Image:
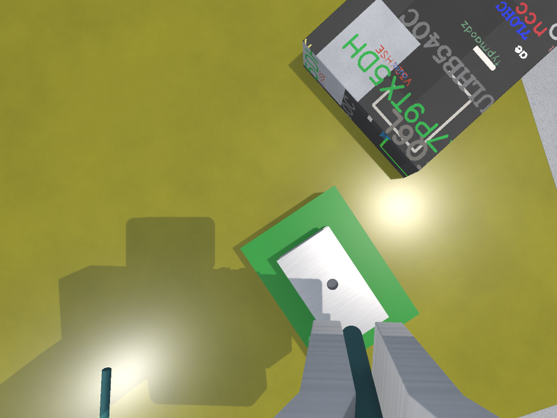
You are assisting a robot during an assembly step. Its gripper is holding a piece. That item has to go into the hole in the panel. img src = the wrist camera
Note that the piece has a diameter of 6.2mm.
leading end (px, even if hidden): [351, 335]
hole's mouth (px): [332, 284]
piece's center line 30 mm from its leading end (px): [360, 392]
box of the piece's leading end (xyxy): [342, 326, 360, 344]
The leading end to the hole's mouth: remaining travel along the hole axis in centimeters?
Hard to tell from nearly end-on: about 7.2 to 9.1 cm. A look from the side would help.
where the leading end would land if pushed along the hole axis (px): [331, 280]
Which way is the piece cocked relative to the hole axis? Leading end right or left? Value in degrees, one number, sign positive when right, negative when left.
4.5
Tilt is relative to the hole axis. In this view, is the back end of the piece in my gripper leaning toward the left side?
Yes
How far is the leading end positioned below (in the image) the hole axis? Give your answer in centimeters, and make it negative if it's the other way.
-0.2
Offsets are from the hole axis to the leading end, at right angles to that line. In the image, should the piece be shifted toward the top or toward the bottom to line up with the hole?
Toward the bottom
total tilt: 4.5°
